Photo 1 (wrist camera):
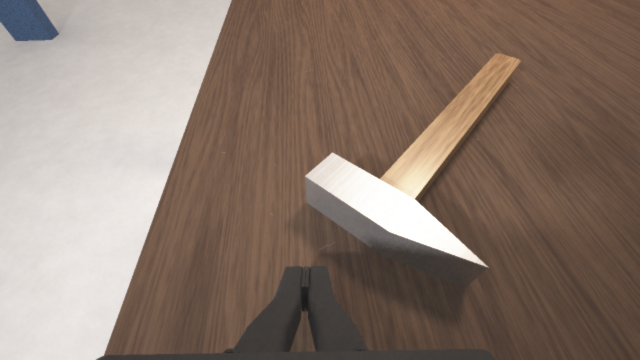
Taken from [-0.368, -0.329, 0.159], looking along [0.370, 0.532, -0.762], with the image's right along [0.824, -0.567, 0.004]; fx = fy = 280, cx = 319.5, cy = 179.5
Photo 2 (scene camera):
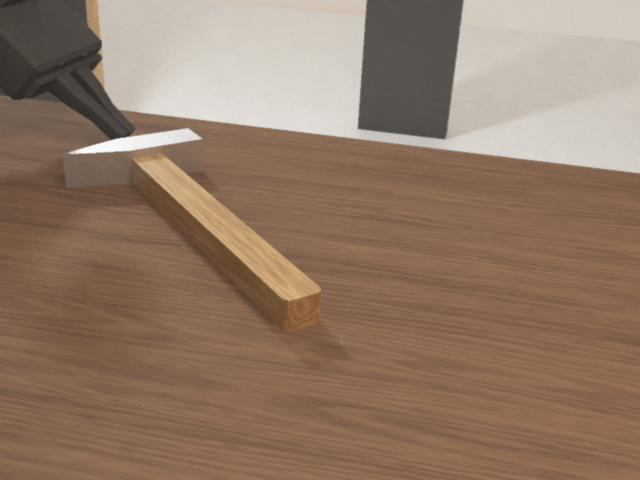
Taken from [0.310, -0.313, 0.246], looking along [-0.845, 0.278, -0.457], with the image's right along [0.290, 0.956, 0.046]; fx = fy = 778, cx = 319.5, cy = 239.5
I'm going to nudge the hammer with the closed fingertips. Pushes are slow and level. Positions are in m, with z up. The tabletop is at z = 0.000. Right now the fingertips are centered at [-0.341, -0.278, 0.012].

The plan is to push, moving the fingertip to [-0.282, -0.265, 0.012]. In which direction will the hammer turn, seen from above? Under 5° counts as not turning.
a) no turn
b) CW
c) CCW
a
